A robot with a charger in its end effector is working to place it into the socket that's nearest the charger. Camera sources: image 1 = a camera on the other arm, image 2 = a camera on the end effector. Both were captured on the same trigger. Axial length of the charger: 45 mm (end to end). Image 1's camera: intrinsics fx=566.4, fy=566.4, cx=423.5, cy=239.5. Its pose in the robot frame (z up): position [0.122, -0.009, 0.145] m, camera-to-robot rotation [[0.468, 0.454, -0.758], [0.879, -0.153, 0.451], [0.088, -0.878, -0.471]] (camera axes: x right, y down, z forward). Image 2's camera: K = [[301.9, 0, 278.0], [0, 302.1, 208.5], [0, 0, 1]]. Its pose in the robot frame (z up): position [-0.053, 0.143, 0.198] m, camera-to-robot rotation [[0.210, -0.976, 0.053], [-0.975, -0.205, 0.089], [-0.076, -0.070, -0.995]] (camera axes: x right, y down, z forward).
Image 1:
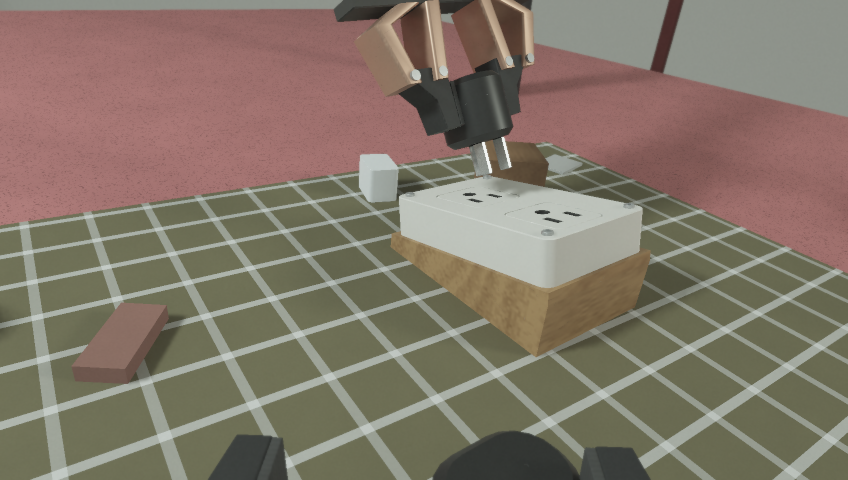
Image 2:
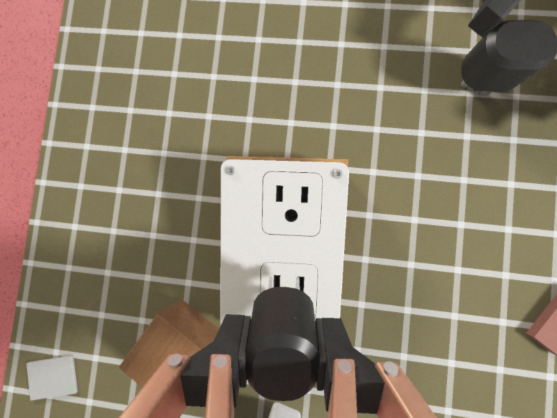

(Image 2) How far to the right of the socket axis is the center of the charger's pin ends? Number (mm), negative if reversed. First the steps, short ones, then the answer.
Tip at [283, 290], socket at [288, 292]
Gap along the axis ≈ 12.1 mm
Pushed straight in, it lands at [285, 280]
Its miss has a component of 4.7 px to the left
Scale that way ≈ 1.89 px/mm
Offset = 4.7 / 1.89 = 2.5 mm
So: -2.5
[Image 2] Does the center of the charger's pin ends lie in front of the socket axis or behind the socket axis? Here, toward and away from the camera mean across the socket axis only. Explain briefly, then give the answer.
Image 2: tip at [283, 290], socket at [288, 292]
Image 1: tip at [489, 173], socket at [477, 196]
Let g be the gap along the axis, d the offset away from image 2's camera, and s the offset to the right in image 2
s ≈ -2.5 mm
In image 2 it looks -0.9 mm out along the axis: 0.41 g + 0.91 d + 0.02 s = -0.9
In image 1 it looks 10.8 mm out along the axis: 0.97 g + 0.2 d - 0.15 s = 10.8
Solving: g = 12.1 mm, d = -6.4 mm
So: in front
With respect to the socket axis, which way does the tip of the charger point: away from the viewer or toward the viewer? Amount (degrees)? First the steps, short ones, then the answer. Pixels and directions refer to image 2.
If it were straight, the charger would be seen about 24° from end-on
It's seen about 41° from end-on
Its rear end leans 41 - 24 = 17° away from the viewer, so its tip points toward the viewer
So: toward, 17 deg
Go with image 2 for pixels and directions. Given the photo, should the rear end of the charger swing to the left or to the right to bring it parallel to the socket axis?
left
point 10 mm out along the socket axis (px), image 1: [477, 176]
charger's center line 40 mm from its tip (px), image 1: [467, 90]
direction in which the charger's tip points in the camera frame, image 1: [0.27, 0.96, 0.11]
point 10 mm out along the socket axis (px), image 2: [287, 301]
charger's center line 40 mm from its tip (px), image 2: [282, 362]
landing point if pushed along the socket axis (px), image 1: [489, 197]
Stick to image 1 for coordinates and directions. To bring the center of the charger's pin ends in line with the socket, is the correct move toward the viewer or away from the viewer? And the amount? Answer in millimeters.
away, 3.5 mm
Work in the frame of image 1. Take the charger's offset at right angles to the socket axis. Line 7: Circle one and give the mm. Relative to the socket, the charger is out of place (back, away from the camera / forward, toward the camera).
Forward, toward the camera, 3.5 mm
